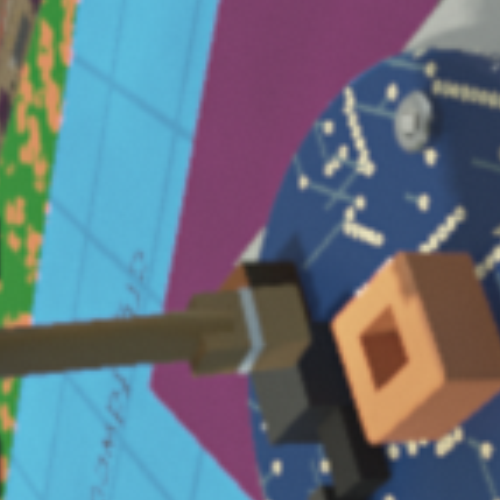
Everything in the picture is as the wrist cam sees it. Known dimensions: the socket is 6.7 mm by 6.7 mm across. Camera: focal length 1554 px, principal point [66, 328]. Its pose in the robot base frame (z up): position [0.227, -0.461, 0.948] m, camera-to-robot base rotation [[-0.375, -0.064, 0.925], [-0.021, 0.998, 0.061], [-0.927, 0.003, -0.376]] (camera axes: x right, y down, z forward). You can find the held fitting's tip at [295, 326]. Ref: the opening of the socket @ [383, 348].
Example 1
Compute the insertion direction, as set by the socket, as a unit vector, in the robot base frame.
[0.00, 0.00, -1.00]

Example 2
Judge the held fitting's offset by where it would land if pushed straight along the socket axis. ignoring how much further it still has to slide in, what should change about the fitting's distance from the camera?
make it farther

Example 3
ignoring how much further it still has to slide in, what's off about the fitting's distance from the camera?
it's too close

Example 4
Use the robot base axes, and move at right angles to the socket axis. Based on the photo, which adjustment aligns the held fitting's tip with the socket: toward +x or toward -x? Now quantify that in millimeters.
3.4 mm +x

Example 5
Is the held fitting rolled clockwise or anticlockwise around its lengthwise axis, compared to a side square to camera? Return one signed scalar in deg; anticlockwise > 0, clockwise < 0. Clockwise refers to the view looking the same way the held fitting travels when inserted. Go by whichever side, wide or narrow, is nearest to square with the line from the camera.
24.1

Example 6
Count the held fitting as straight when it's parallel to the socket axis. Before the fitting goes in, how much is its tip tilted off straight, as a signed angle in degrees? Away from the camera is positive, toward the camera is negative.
-10.6°

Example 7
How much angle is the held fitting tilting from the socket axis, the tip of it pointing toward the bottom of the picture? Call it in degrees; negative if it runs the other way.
-4.8

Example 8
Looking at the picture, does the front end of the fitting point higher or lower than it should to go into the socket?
higher

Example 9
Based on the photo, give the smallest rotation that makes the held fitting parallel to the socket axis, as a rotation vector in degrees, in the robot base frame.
[6, -10, 0]

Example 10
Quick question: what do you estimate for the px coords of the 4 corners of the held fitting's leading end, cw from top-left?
[297, 284], [311, 340], [294, 367], [280, 312]

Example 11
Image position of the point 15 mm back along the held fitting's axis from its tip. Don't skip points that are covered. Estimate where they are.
[142, 340]

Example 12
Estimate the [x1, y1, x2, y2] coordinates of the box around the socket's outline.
[358, 302, 409, 394]

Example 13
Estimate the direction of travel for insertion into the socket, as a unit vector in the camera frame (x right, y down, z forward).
[0.93, 0.00, 0.38]

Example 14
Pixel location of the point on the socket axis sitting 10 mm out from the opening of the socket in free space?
[295, 349]

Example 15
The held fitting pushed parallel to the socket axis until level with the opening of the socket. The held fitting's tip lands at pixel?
[404, 325]

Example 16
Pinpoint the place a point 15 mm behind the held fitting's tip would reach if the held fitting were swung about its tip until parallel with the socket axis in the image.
[151, 326]
